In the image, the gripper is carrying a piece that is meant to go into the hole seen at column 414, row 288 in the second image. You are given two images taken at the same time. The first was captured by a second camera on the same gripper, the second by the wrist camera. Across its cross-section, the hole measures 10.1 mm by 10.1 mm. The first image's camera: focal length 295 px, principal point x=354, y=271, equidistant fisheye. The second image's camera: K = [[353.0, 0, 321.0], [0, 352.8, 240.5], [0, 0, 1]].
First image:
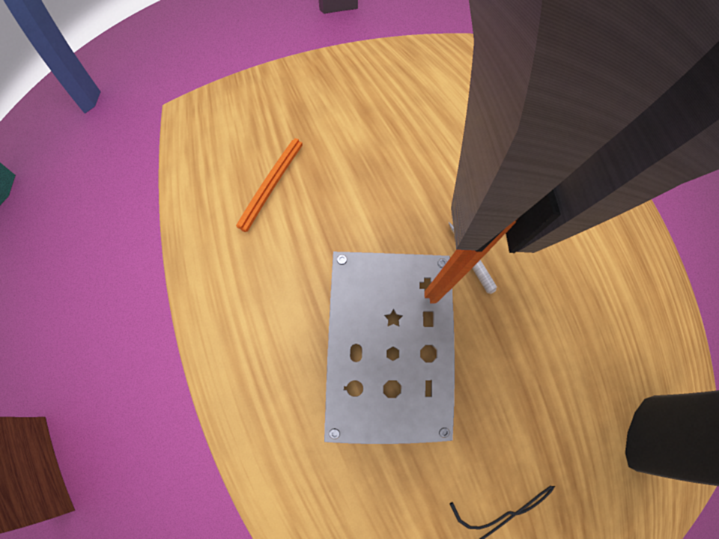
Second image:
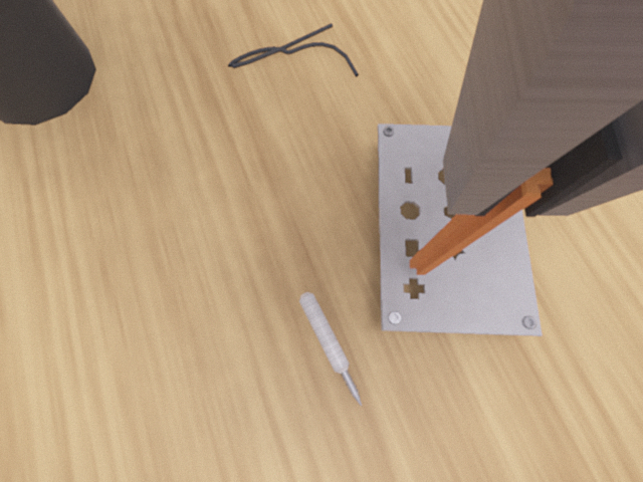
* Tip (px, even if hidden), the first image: x=432, y=295
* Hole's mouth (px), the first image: x=427, y=285
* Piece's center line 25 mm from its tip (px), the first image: x=446, y=280
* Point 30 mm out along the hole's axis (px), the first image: x=441, y=268
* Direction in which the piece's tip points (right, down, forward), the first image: [-0.01, 0.36, 0.93]
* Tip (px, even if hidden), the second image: x=419, y=265
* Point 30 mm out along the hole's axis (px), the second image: x=433, y=273
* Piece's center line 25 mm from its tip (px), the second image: x=436, y=250
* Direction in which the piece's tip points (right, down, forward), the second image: [0.01, 0.28, 0.96]
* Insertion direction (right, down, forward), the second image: [0.00, 0.32, 0.95]
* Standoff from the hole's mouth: 10.5 mm
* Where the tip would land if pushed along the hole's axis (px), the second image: x=413, y=270
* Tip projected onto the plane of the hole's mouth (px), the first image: x=427, y=299

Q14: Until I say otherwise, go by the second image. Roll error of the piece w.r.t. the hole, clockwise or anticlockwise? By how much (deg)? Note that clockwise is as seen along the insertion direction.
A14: 1° anticlockwise

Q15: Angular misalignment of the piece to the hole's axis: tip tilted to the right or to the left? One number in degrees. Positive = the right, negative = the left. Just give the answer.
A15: 1

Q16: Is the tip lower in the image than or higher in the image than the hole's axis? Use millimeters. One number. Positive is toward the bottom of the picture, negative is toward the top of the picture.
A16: -8.4

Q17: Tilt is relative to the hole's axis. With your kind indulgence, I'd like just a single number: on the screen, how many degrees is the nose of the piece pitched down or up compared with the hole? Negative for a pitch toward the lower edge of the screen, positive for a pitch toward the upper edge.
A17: +2°

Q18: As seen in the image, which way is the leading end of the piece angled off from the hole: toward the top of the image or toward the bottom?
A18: top

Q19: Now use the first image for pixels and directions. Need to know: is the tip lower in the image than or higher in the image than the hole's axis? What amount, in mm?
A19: 8.4 mm lower

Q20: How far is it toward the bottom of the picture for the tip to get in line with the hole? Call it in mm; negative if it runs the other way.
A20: -8.4

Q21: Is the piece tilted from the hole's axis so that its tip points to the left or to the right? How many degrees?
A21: 1° left
